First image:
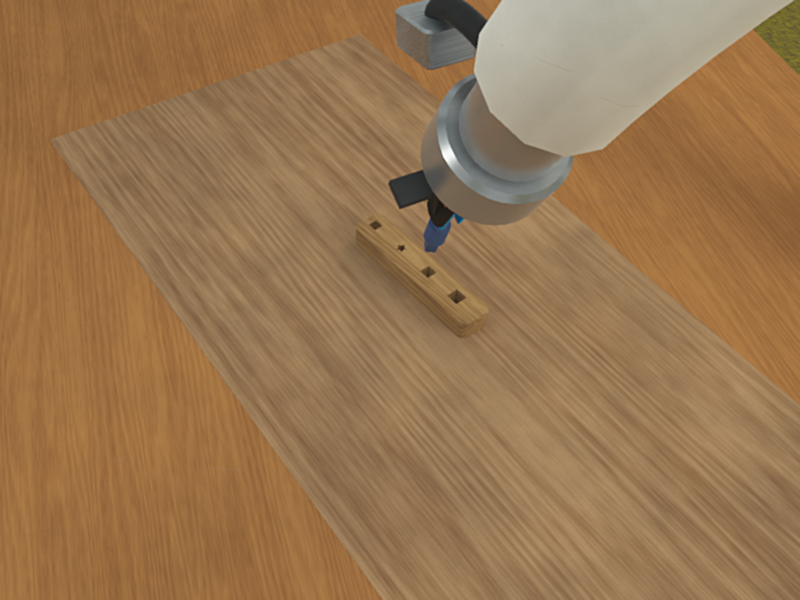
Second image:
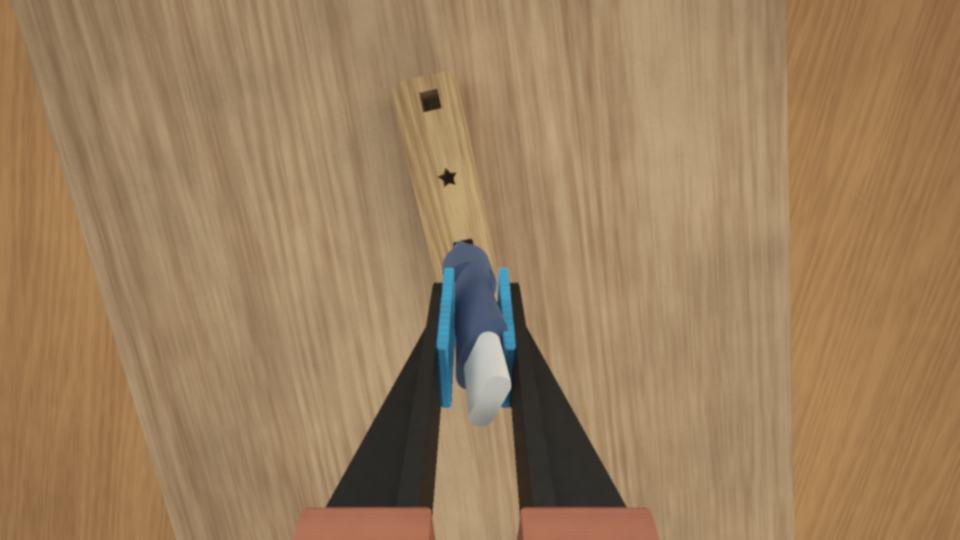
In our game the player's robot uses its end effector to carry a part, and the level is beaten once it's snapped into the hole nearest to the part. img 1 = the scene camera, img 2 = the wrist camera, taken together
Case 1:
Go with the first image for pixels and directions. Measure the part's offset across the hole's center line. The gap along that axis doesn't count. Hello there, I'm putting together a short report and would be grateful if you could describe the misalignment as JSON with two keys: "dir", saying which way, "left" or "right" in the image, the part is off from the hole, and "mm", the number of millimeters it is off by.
{"dir": "left", "mm": 1.2}

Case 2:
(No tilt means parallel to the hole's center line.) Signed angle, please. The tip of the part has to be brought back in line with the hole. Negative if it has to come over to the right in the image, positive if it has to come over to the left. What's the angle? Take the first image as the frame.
-10°

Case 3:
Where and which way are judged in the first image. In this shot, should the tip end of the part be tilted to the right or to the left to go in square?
It should be tilted to the right.

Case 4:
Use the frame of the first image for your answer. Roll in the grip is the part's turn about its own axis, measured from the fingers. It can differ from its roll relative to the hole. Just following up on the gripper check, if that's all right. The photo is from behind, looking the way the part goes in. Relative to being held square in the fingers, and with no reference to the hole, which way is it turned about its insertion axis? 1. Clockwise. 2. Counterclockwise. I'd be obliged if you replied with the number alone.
1

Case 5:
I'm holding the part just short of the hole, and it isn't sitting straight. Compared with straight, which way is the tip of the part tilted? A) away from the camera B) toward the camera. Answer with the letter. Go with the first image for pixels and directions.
A

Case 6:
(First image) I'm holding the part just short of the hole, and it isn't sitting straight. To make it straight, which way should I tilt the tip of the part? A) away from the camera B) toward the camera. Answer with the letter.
B

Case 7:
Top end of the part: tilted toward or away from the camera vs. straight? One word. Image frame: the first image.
toward

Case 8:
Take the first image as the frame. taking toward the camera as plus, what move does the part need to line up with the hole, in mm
+1.2 mm

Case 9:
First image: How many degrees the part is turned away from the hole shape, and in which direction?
36° clockwise
